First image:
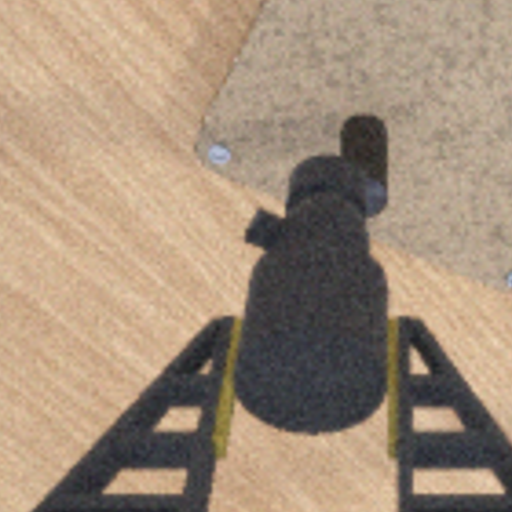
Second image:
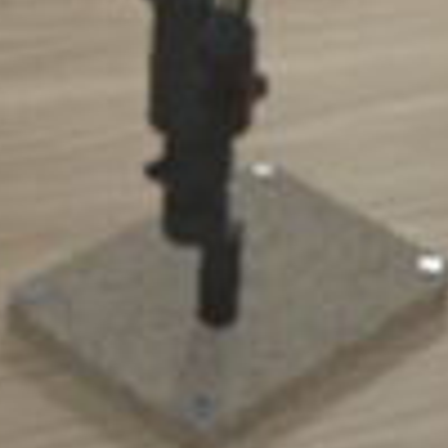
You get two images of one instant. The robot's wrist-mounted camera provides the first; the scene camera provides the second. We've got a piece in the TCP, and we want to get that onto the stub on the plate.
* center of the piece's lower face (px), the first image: (329, 185)
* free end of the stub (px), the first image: (362, 204)
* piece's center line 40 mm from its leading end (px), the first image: (313, 348)
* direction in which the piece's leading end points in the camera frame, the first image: [0.00, -0.61, 0.79]
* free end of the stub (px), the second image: (222, 220)
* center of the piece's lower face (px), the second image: (194, 230)
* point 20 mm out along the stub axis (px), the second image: (227, 137)
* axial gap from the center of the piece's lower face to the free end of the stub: 0 mm
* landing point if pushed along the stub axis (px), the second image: (194, 231)
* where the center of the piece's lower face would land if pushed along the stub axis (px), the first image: (329, 184)
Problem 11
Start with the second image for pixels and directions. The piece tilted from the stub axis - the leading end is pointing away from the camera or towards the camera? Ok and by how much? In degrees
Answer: away, 1°
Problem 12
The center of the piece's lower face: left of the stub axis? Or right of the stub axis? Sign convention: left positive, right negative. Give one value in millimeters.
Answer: 6
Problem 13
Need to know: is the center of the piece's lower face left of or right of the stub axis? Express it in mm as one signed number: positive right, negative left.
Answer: -6
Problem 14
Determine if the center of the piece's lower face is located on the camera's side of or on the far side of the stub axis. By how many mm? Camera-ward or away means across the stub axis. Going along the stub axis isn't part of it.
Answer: camera's side, 5 mm
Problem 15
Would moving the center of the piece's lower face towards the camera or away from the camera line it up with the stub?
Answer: away
